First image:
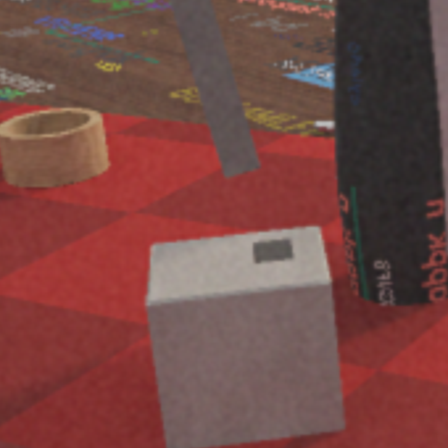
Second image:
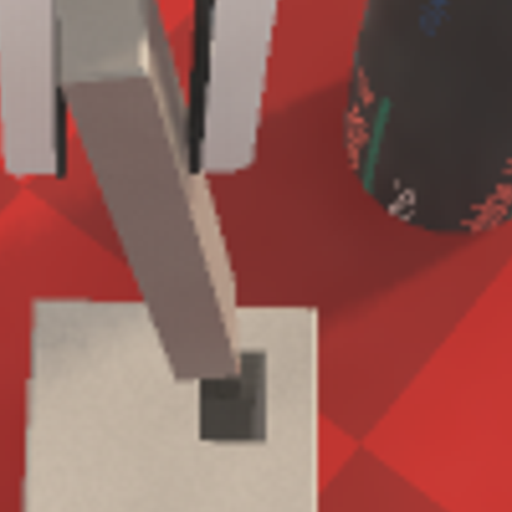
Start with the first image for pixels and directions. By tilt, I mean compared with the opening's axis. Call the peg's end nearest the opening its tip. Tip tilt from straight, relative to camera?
2° away from the camera.
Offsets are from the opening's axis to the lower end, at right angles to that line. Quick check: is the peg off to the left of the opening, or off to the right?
It's off to the left.
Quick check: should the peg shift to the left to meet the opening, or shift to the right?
It should shift to the right.
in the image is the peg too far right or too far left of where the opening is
too far left
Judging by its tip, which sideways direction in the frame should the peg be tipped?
Left
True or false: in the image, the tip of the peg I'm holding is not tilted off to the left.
True
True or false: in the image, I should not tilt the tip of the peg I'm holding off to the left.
False
